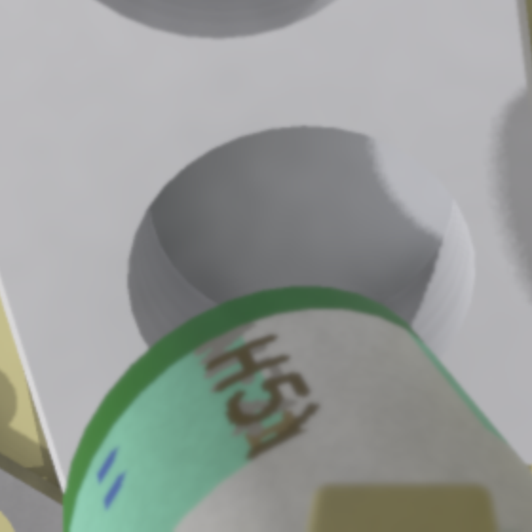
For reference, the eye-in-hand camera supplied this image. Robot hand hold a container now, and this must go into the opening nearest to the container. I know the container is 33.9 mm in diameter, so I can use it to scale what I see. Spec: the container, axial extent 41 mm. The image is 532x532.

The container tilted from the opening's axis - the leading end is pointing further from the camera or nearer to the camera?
Further

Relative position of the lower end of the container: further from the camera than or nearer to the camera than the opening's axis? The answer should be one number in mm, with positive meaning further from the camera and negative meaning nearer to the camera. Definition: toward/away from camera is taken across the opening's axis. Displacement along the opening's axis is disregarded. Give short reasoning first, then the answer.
Leading end at (261,456), opening at (303,281)
Gap along the axis ≈ 18.4 mm
Pushed straight in, it lands at (267,322)
Its miss has a component of 41.2 px further from the camera
Scale that way ≈ 8.28 px/mm
Offset = 41.2 / 8.28 = 5.0 mm
Answer: 5.0

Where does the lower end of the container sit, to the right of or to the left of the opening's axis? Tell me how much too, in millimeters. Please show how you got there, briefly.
Leading end at (261,456), opening at (303,281)
Gap along the axis ≈ 18.4 mm
Pushed straight in, it lands at (267,322)
Its miss has a component of 34.8 px to the left
Scale that way ≈ 9.82 px/mm
Offset = 34.8 / 9.82 = 3.5 mm
Answer: 3.5 mm left

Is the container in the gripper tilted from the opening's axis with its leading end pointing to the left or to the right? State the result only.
Left
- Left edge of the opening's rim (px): (127,281)
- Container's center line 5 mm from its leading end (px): (278,493)
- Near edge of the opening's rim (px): (308,126)
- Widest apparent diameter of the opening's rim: 347 px
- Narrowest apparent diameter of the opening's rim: 293 px
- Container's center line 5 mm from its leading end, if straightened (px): (258,501)
